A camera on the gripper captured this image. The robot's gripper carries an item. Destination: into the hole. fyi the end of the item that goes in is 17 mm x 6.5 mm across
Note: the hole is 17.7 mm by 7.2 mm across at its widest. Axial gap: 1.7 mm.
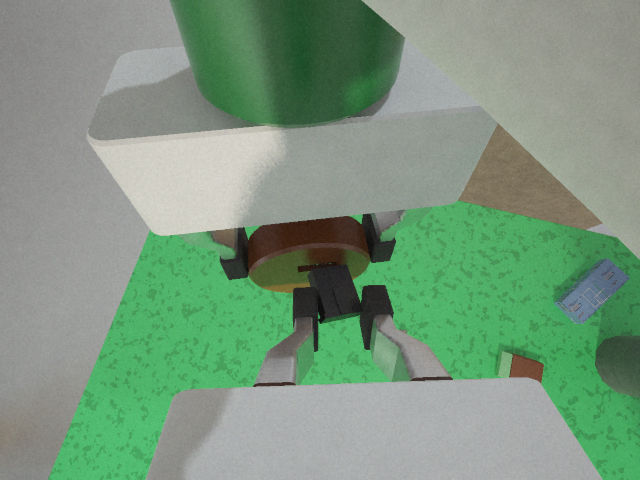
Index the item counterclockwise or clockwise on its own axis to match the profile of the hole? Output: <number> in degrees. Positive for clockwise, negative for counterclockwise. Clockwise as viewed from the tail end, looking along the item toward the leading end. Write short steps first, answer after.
Across its leading end, its midline runs from (309, 272) to (343, 267)
Matched to the hole, that would run from (308, 274) to (345, 264)
So it's rolled about 19° clockwise
Answer: -19

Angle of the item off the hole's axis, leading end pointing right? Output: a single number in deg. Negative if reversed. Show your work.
Leading end at (327, 269)
20 mm back along its center line: (341, 312)
If it were straight, that would be at (334, 314)
The difference has a component of 7.5 px right
At about 2.43 px/mm, that's 7.5 / 2.43 = 3.1 mm
Its tail end leans asin(3.1 / 20) = 9° that way, so its leading end points left
Answer: -9

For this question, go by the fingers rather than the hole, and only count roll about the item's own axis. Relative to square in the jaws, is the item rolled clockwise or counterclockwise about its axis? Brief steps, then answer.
Across its leading end, its midline runs from (309, 272) to (343, 267)
Square in the fingers, that would run from (308, 274) to (345, 264)
So it's rolled about 19° clockwise
Answer: clockwise

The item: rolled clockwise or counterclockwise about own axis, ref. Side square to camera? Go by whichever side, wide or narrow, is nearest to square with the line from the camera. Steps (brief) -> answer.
Across its leading end, its midline runs from (309, 272) to (343, 267)
Square to the camera, that would run from (308, 275) to (345, 263)
So it's rolled about 28° clockwise
Answer: clockwise
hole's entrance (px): (317, 267)
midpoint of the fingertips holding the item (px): (338, 305)
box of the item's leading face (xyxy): [307, 263, 346, 275]
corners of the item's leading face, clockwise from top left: (311, 268), (346, 263), (341, 270), (307, 275)
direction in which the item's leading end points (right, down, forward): [-0.28, -0.86, 0.43]
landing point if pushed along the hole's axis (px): (326, 265)
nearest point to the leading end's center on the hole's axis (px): (318, 270)
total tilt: 9 deg
